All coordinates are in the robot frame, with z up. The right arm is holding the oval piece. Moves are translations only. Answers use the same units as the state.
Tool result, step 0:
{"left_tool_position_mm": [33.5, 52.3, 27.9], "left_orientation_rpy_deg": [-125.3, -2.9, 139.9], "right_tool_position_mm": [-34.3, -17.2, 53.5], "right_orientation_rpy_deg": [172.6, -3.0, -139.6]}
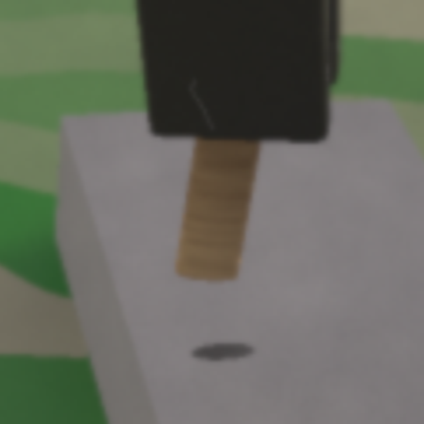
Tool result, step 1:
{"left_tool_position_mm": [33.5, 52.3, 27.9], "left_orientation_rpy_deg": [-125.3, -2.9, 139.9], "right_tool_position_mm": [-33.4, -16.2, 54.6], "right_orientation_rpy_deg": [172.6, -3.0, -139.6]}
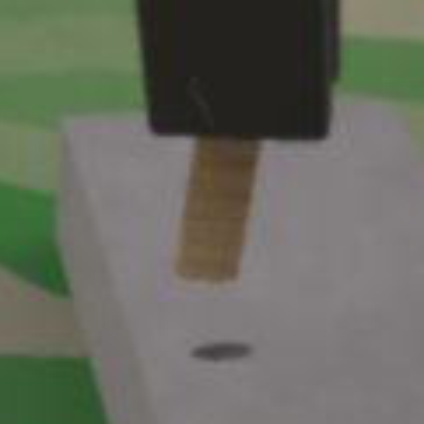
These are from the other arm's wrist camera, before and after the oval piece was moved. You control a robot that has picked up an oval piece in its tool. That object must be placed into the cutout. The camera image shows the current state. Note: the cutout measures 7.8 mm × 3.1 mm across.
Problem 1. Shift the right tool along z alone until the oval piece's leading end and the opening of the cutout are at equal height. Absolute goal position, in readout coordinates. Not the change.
[-33.4, -16.2, 43.2]
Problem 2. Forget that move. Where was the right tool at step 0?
[-34.3, -17.2, 53.5]
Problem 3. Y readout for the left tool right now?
52.3
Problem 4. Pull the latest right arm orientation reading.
[172.6, -3.0, -139.6]
